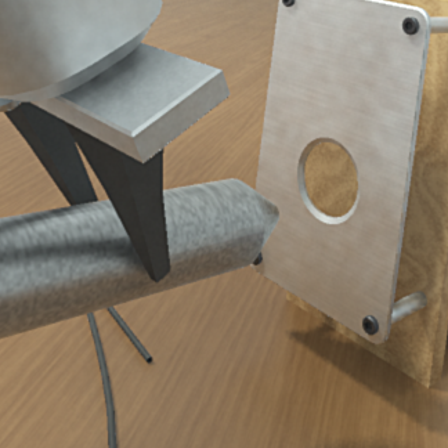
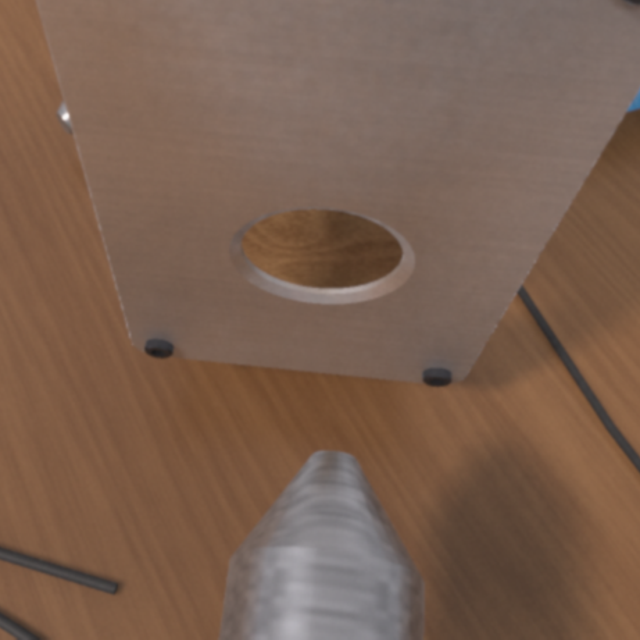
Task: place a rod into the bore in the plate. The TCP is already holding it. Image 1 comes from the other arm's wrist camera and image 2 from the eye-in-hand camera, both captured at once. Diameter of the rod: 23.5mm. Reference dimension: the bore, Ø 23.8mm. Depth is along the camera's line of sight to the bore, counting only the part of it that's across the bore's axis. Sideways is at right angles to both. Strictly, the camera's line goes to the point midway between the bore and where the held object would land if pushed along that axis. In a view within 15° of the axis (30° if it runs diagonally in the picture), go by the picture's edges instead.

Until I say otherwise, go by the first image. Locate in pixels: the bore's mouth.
[327, 180]

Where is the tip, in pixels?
[272, 214]

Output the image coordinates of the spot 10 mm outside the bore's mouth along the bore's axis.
[306, 185]

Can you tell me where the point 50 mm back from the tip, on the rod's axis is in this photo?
[119, 249]

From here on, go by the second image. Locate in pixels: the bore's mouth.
[321, 260]

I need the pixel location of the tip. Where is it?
[333, 458]

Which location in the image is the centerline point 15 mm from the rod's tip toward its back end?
[325, 580]

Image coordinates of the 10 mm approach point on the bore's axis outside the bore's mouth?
[316, 322]

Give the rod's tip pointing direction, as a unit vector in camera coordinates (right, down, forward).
[0.12, -0.81, 0.57]

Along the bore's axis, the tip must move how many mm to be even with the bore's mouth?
28 mm

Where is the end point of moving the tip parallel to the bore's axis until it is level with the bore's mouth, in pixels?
[343, 276]

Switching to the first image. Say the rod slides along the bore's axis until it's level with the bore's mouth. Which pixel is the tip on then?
[334, 196]

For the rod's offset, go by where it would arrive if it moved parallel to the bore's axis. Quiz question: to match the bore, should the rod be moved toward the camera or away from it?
Away from it

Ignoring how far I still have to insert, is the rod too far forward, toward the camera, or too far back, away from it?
It's too far forward.

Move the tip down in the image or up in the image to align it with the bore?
up

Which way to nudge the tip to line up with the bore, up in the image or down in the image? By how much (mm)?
up, 5 mm

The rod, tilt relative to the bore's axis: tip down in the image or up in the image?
down

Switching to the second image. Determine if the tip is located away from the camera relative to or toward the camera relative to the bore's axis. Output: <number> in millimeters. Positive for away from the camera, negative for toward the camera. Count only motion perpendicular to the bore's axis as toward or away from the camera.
4

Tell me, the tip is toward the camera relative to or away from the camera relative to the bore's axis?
away
